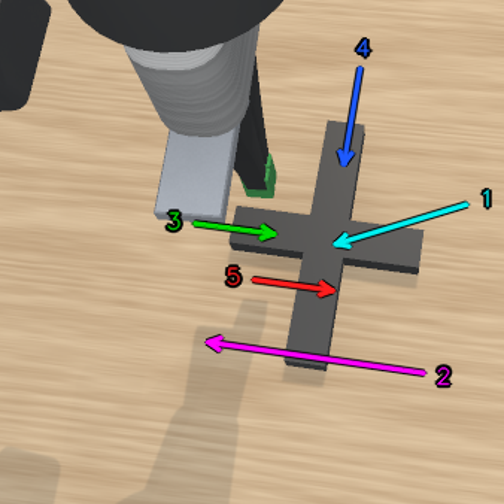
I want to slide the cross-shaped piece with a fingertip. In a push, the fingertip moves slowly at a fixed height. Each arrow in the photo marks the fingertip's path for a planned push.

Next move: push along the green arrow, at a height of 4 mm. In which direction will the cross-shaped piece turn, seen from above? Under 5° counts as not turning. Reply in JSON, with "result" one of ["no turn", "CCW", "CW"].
{"result": "no turn"}
